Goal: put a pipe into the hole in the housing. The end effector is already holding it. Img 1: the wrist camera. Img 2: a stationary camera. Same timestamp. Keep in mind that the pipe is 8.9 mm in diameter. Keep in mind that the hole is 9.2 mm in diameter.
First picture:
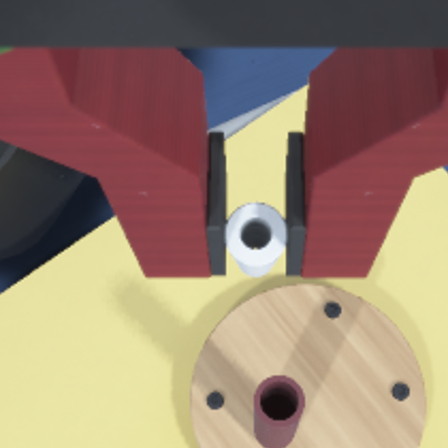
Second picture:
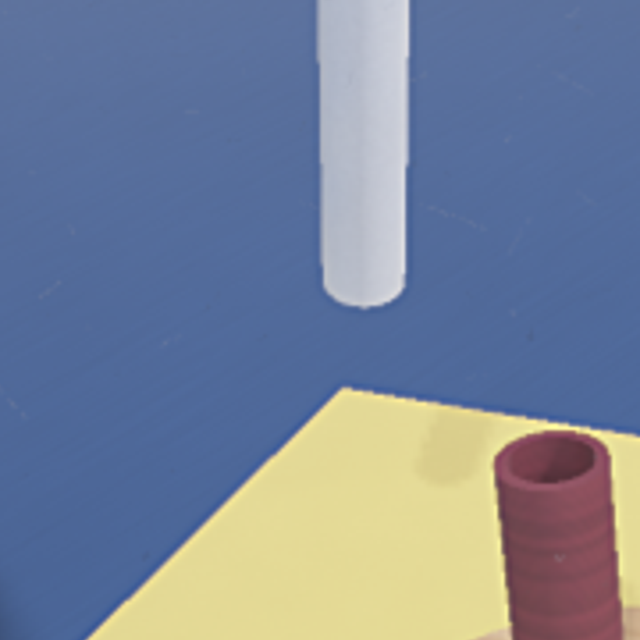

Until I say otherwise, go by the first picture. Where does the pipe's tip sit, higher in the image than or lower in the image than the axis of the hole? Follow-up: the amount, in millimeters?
Higher, 32.3 mm
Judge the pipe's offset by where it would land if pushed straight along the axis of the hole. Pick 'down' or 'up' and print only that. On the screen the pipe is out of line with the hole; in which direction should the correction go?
down
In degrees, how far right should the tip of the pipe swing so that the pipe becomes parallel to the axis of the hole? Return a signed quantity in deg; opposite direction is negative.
0
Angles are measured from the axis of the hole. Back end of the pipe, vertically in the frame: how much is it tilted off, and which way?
16°, down
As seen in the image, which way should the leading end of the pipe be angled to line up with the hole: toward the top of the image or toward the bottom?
bottom
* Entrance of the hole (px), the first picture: (279, 400)
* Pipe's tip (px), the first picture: (255, 258)
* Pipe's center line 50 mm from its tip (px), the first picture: (255, 246)
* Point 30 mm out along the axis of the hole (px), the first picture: (283, 376)
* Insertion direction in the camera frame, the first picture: [0.00, 0.37, 0.93]
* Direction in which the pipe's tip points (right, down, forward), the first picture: [0.00, 0.10, 1.00]
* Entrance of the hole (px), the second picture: (551, 459)
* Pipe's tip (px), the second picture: (363, 279)
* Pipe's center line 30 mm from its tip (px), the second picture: (363, 52)
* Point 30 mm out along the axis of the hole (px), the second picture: (527, 190)
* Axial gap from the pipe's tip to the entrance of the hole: 9.0 mm
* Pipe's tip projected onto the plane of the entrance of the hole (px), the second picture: (373, 351)
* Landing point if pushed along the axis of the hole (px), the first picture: (255, 270)
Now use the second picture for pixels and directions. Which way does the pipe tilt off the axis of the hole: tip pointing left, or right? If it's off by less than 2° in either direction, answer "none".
Left
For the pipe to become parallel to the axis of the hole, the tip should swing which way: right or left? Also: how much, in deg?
Right, 6°
